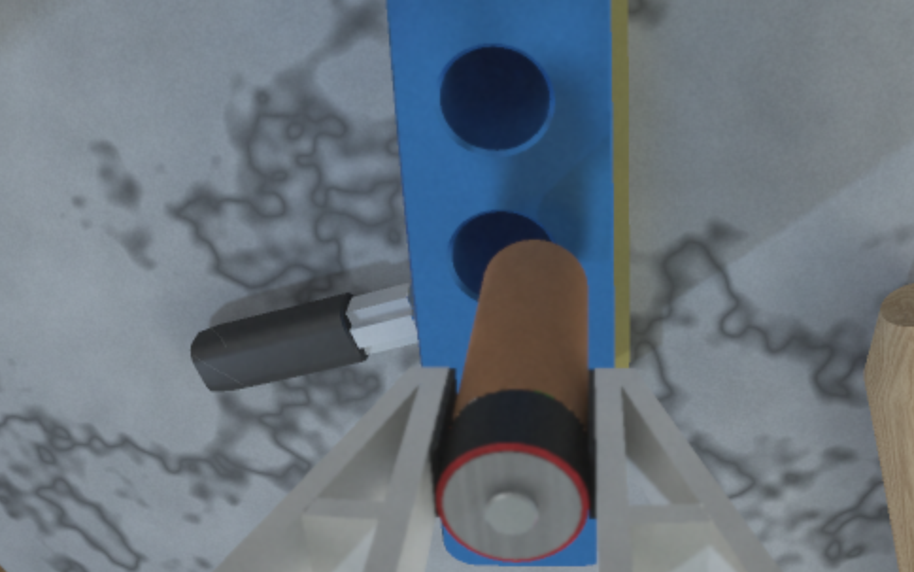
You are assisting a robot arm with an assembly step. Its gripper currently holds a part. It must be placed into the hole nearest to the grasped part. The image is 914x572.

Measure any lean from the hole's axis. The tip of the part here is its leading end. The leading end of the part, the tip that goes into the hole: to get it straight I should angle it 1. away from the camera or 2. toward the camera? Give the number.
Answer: 2
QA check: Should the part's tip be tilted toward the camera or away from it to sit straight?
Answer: The tip should be tilted 6° toward the camera.
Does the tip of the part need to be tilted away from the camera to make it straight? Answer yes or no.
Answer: no
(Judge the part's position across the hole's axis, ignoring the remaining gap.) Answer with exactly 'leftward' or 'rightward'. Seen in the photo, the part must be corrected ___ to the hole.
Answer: leftward
